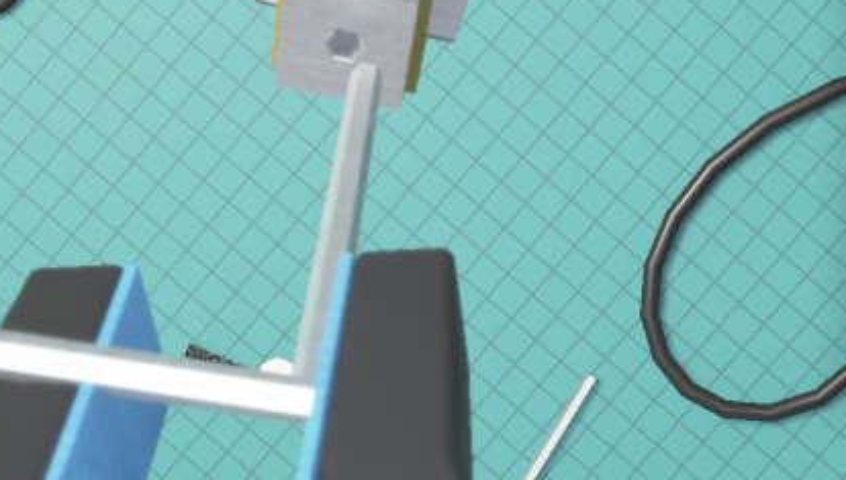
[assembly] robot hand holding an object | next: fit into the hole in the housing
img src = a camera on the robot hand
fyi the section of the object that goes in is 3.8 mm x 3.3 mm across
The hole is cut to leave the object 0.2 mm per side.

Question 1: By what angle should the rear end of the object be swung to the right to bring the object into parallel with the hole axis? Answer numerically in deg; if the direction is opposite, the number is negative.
-1
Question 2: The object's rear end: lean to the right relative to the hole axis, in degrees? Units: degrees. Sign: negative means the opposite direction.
1
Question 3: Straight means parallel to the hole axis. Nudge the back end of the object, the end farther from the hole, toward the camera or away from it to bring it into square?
Away from it
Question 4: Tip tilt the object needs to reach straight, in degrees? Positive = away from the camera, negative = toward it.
-9°
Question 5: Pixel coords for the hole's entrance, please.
(344, 45)
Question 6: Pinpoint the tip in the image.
(366, 75)
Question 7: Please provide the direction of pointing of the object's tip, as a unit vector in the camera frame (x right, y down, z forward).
[-0.09, -0.47, 0.88]
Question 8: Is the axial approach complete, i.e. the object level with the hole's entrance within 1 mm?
no
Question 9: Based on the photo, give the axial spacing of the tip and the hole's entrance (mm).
7 mm
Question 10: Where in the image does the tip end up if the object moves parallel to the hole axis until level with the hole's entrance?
(373, 49)
